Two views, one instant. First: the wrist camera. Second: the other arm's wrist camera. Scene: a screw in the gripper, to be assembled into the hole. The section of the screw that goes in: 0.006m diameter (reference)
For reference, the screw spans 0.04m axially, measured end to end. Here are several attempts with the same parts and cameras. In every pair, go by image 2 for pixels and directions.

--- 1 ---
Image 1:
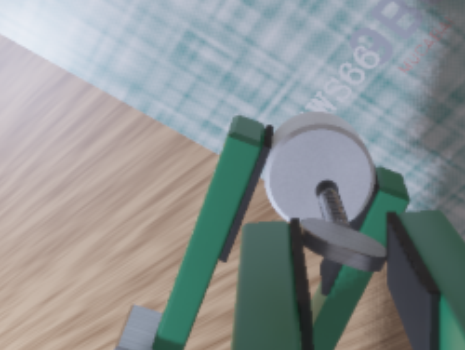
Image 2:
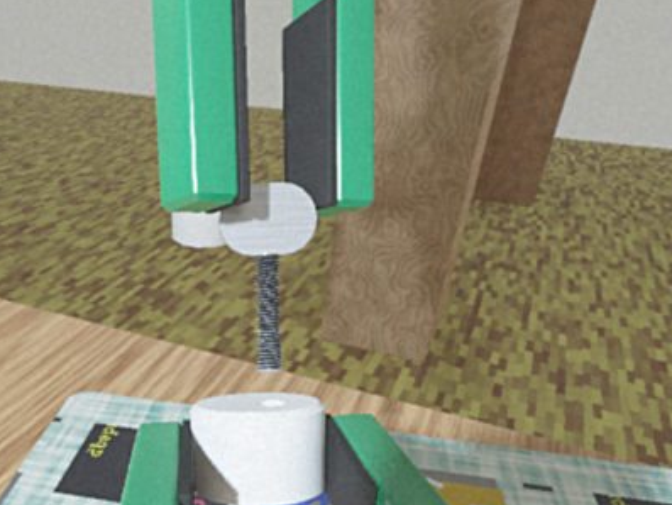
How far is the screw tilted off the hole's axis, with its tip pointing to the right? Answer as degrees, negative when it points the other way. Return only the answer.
0
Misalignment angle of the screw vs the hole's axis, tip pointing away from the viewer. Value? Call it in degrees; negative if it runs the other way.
0

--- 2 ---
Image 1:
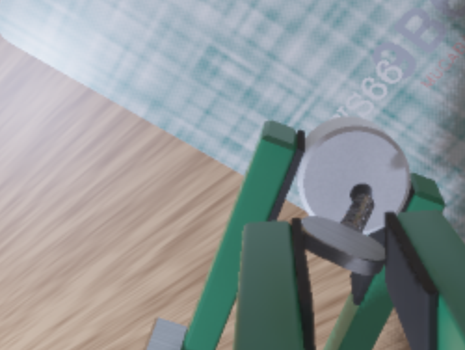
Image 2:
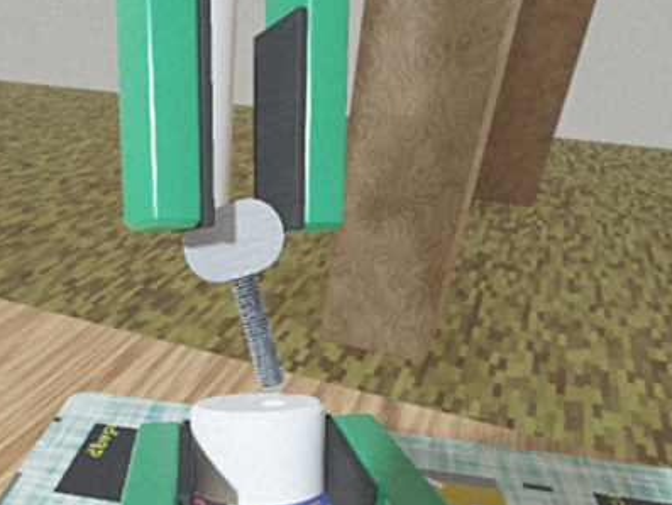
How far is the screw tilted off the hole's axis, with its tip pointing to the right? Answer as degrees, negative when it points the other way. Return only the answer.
14
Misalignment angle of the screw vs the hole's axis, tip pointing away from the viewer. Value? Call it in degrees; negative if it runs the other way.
9

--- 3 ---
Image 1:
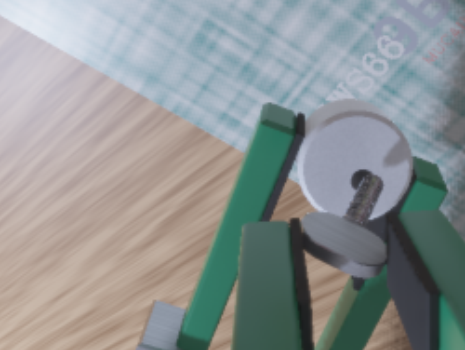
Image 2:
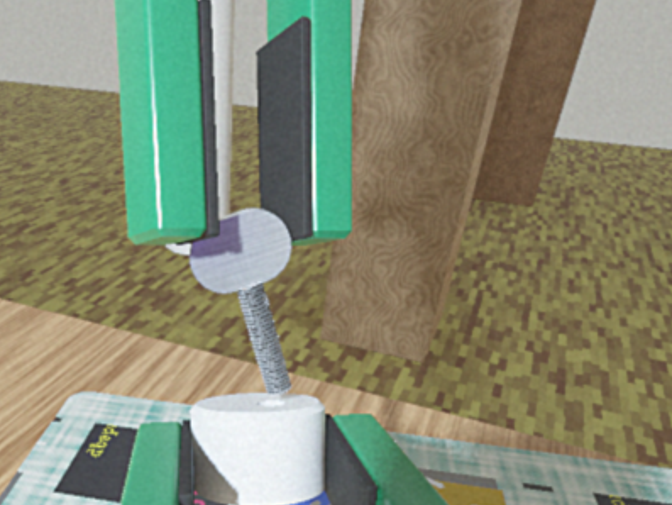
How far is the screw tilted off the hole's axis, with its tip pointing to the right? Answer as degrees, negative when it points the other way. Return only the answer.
14
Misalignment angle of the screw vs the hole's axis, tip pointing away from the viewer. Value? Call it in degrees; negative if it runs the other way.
17

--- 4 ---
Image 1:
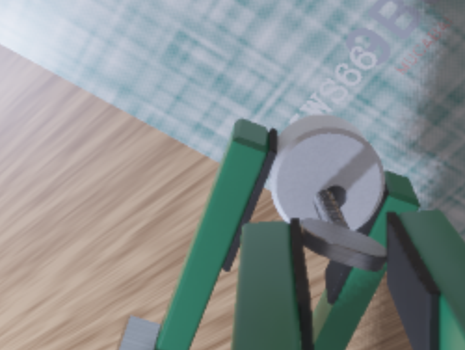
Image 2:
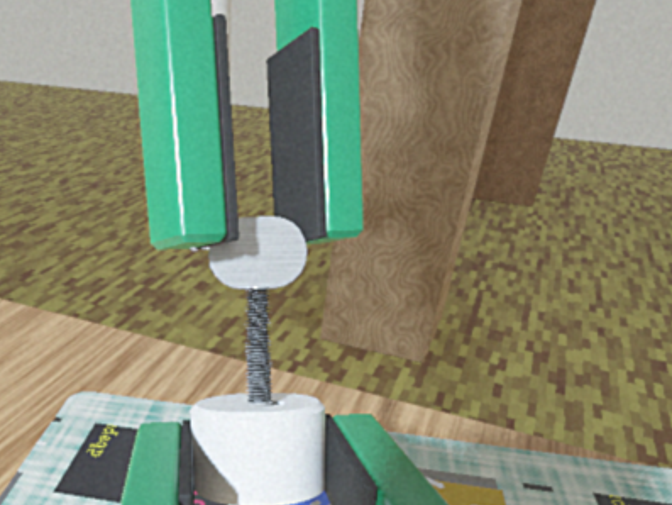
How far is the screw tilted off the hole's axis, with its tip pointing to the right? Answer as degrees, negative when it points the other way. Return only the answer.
0
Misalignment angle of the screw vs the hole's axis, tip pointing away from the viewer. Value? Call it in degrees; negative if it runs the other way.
-1

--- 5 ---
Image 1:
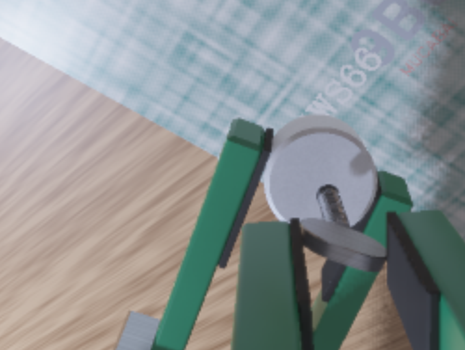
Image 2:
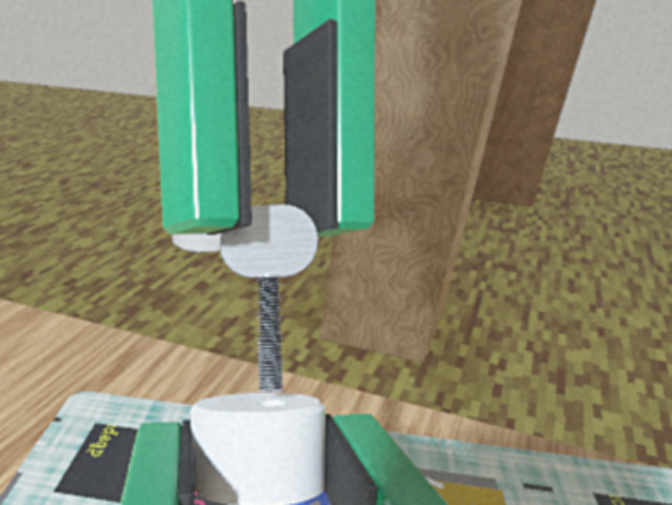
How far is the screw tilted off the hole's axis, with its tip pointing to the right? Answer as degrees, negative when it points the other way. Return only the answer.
0
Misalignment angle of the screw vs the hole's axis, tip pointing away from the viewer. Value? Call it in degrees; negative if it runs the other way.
0

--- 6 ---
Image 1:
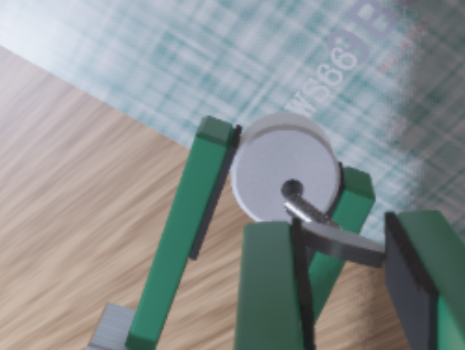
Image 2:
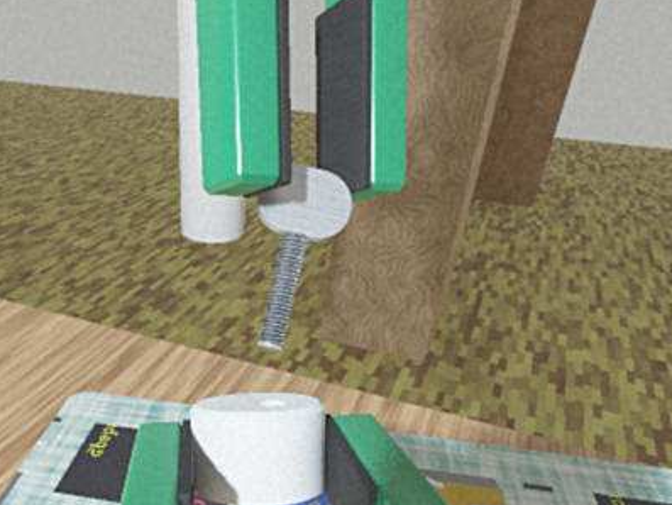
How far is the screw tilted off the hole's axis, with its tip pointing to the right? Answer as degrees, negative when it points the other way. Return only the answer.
-14
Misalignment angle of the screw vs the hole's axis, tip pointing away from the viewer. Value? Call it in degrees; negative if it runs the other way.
-10
